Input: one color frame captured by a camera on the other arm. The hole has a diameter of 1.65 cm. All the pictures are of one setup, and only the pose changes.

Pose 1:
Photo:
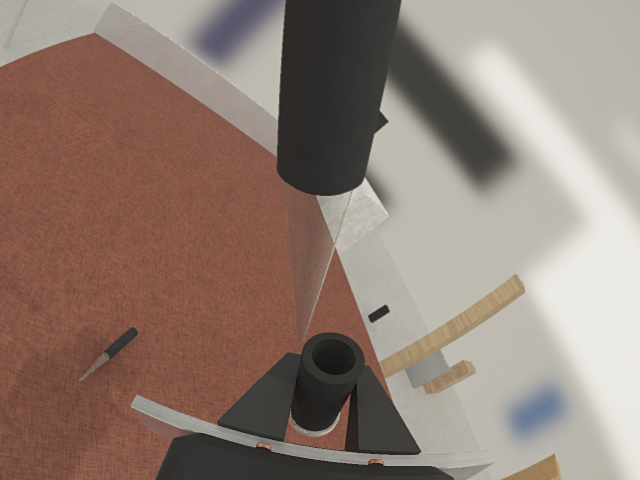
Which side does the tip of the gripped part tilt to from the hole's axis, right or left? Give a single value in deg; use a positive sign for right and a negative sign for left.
0
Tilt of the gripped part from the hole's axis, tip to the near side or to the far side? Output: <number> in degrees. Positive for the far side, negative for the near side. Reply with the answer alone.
+12
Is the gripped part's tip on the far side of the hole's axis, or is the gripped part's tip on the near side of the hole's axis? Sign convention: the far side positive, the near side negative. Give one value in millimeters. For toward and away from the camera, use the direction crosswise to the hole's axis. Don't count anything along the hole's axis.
-14
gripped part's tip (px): (300, 338)
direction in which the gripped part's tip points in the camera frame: [-0.10, 0.70, 0.70]

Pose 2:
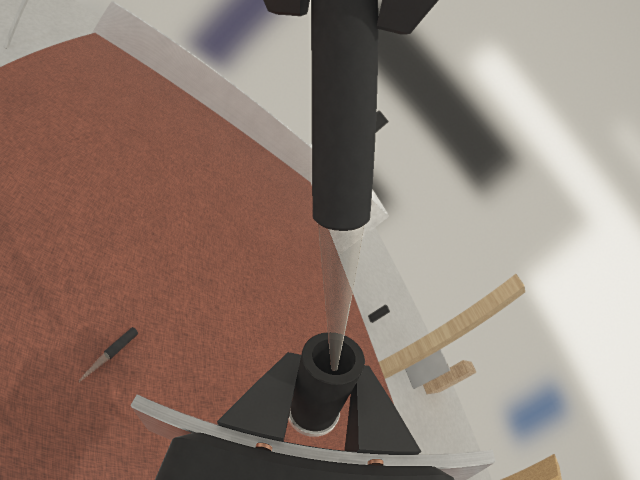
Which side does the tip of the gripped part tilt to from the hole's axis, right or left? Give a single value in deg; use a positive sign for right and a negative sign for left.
+10
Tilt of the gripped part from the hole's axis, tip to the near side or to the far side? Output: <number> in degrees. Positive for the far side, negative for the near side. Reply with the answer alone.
-2
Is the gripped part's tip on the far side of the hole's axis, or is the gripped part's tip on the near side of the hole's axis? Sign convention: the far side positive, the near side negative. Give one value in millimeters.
-11
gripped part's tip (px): (334, 368)
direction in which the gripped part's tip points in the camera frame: [0.00, 0.88, 0.48]

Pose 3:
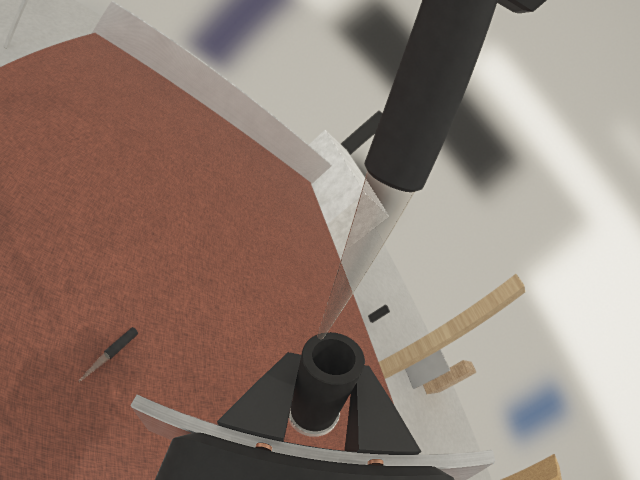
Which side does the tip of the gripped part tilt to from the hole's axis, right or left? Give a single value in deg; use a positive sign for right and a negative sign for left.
-7
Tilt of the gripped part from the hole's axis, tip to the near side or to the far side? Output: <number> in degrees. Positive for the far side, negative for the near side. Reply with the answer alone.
+1
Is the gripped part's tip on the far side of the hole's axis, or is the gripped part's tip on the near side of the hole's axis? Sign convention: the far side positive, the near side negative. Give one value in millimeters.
-9
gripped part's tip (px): (320, 336)
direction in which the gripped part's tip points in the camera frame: [-0.27, 0.78, 0.56]

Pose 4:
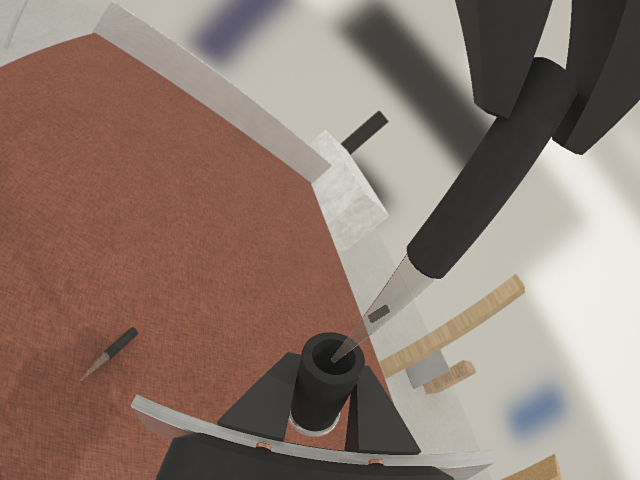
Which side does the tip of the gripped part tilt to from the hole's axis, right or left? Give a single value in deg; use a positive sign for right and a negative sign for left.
-16
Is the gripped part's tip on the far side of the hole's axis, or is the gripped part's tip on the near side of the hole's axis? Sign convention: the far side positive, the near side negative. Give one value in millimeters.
-2
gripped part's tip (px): (333, 360)
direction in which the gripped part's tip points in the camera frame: [-0.41, 0.73, 0.55]

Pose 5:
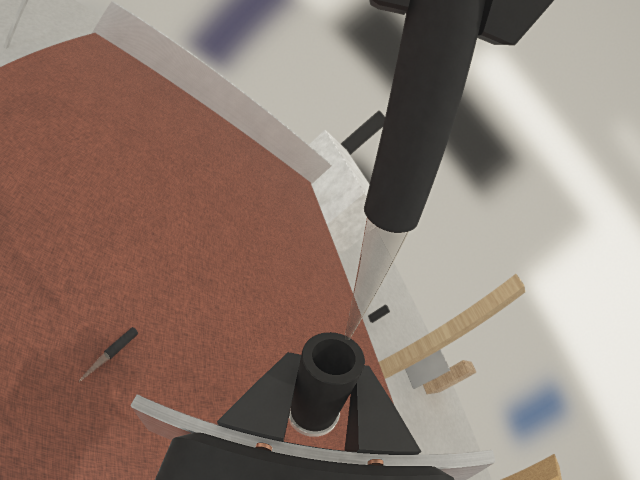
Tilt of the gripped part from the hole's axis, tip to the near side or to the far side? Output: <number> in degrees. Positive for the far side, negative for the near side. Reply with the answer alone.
+8
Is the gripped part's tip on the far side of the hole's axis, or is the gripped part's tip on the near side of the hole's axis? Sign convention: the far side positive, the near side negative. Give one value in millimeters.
+2
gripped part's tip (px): (347, 337)
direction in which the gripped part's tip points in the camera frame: [-0.11, 0.75, 0.65]

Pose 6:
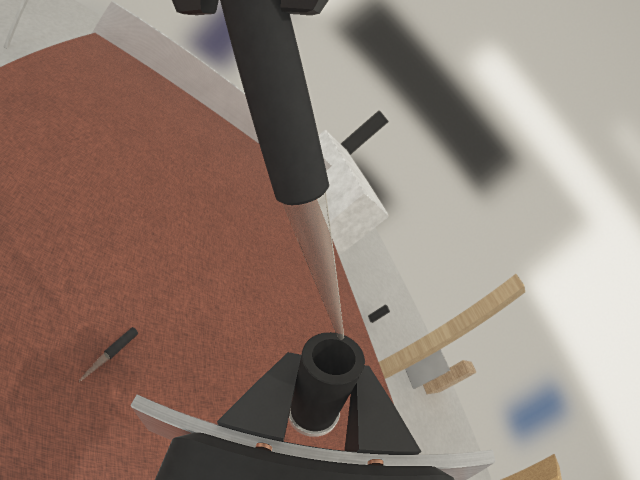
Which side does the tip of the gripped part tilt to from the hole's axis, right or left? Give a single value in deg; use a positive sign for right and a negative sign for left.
+20
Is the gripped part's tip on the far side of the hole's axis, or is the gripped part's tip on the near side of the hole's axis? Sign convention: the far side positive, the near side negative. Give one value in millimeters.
-1
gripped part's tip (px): (341, 337)
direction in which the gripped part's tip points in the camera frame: [0.21, 0.82, 0.53]

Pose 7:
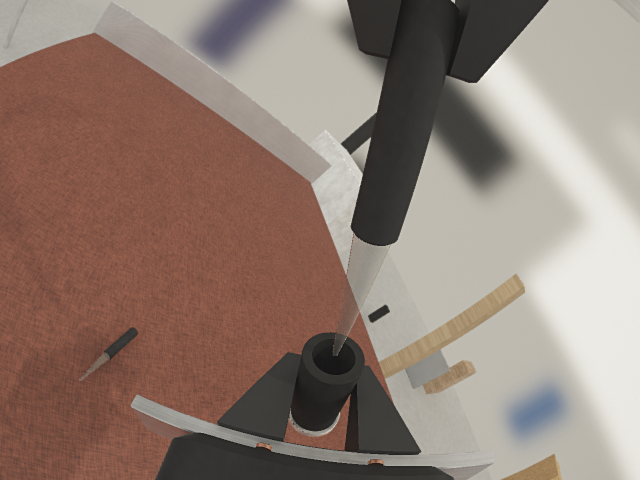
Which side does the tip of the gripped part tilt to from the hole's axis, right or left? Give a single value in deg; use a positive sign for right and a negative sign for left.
0
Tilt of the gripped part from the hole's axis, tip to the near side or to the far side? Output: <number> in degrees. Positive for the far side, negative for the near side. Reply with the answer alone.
0
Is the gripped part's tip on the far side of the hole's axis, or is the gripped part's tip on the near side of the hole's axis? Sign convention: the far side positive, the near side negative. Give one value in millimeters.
0
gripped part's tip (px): (334, 353)
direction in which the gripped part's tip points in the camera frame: [-0.15, 0.83, 0.54]

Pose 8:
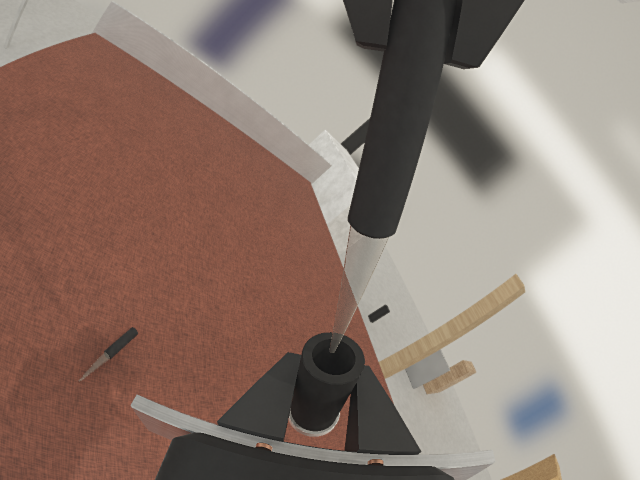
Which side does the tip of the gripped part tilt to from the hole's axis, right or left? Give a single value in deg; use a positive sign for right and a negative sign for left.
0
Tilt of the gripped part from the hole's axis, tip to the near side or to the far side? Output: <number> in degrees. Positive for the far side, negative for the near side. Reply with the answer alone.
0
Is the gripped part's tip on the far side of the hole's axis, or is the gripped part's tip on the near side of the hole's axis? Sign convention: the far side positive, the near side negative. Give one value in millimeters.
-1
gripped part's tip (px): (332, 350)
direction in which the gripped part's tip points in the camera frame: [-0.16, 0.83, 0.54]
